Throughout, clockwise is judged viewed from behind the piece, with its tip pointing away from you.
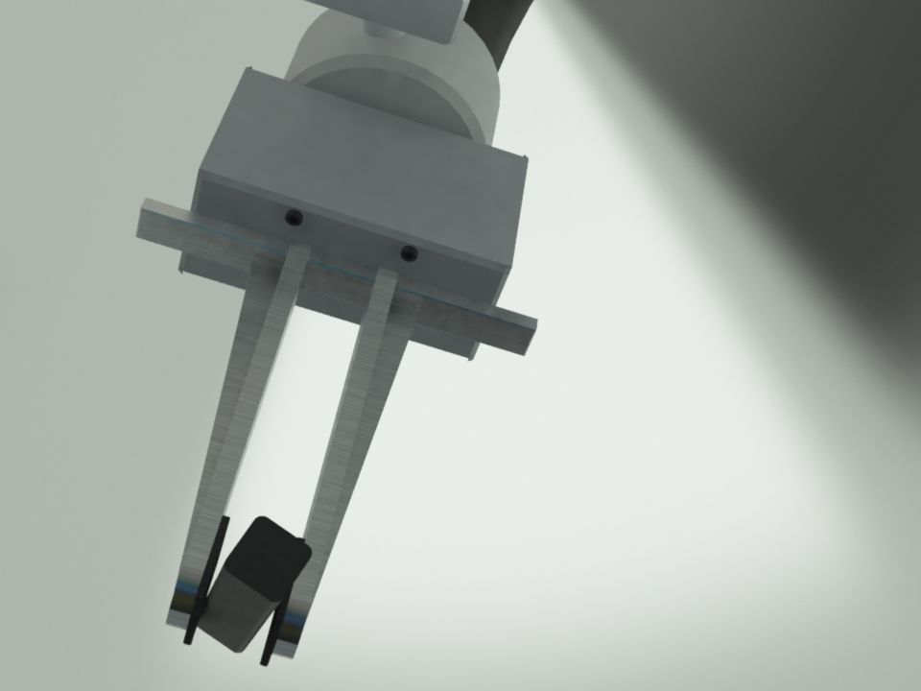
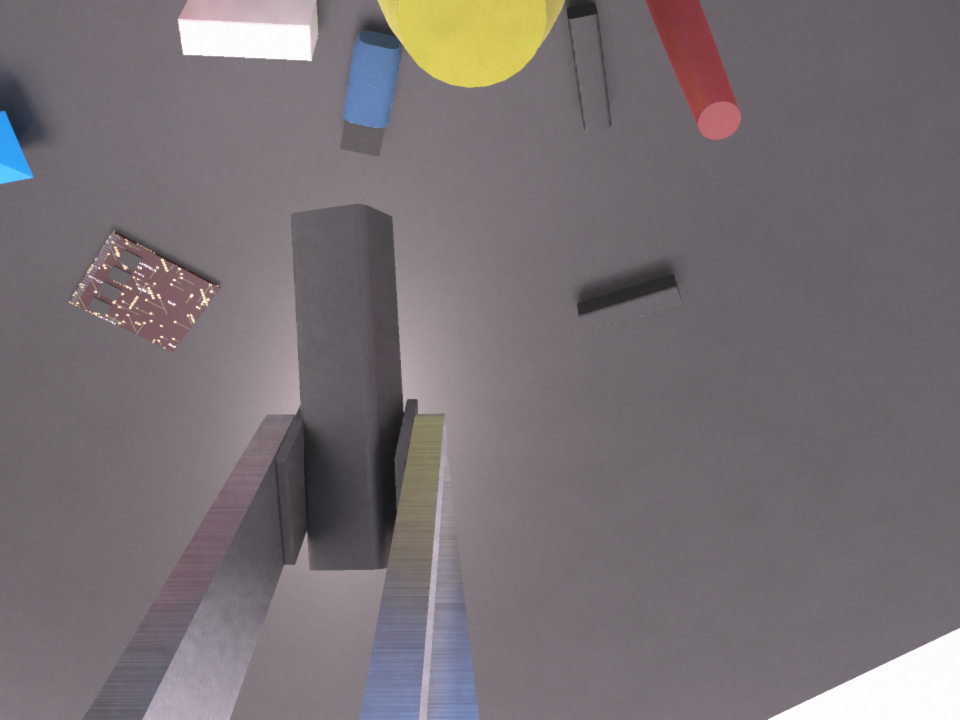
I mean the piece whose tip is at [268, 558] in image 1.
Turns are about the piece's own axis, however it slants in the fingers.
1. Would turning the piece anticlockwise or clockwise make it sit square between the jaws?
clockwise
